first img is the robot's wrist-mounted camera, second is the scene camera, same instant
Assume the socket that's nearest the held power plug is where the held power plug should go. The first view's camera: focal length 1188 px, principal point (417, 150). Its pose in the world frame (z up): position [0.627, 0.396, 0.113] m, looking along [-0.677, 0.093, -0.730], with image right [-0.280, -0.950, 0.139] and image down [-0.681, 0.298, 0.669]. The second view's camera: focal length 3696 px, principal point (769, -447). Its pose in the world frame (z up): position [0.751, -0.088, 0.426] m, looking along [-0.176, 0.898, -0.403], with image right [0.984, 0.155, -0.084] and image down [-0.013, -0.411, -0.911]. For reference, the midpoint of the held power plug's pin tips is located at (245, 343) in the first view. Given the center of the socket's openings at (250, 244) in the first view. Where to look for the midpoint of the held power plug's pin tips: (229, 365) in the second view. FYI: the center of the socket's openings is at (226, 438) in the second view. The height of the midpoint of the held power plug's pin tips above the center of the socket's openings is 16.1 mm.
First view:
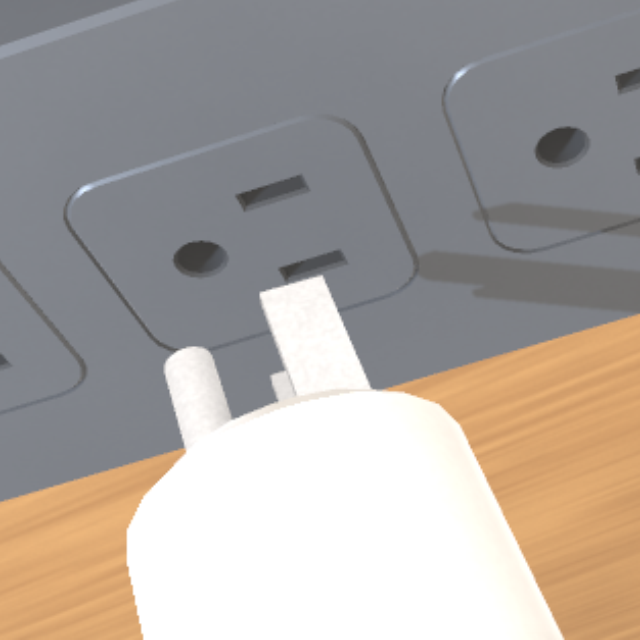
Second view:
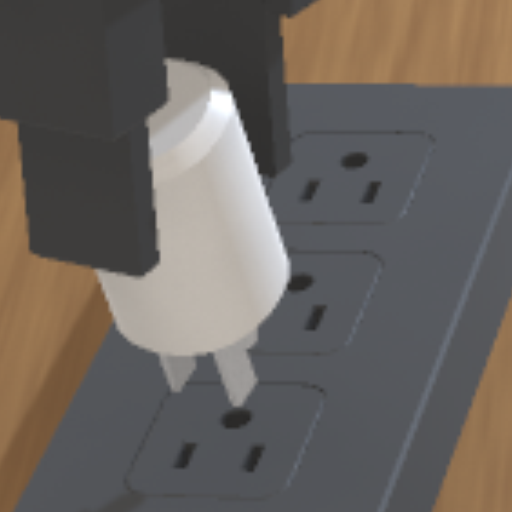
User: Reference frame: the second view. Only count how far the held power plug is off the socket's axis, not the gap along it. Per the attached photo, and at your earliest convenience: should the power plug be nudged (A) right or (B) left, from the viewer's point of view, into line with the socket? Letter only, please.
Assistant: B

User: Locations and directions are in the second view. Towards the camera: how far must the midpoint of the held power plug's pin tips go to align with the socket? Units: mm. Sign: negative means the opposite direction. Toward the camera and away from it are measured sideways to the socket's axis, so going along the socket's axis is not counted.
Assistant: -1

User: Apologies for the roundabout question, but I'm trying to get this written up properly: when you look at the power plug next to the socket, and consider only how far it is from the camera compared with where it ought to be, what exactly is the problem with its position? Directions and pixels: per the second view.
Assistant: It's too close to the camera

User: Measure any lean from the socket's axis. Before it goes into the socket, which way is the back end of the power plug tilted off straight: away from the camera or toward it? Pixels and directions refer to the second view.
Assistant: The back end is tilted 11° toward the camera.

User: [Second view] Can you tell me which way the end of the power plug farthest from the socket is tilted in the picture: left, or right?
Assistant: Left

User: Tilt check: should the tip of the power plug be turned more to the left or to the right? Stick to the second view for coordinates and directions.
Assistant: left

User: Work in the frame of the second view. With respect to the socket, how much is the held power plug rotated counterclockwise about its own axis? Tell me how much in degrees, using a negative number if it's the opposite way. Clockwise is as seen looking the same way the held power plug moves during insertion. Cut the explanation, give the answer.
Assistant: -16

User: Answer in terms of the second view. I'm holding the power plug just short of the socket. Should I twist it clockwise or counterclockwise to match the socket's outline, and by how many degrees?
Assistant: Counterclockwise, 16 degrees.
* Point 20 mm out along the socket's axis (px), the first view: (257, 391)
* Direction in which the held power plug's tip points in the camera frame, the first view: [-0.35, -0.62, 0.70]
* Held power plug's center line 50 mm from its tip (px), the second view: (157, 168)
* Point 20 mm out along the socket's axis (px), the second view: (210, 346)
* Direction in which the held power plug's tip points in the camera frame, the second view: [0.16, 0.80, 0.58]
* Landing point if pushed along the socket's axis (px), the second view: (242, 439)
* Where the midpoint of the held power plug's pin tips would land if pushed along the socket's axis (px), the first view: (240, 227)

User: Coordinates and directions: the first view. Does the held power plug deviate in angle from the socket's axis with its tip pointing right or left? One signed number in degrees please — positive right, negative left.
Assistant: -13

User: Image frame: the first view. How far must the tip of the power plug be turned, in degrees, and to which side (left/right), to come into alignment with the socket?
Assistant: 13 degrees, right

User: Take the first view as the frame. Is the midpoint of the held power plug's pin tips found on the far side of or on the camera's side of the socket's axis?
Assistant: Camera's side

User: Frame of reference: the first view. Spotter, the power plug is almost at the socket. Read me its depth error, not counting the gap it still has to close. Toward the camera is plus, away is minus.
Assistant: +3 mm
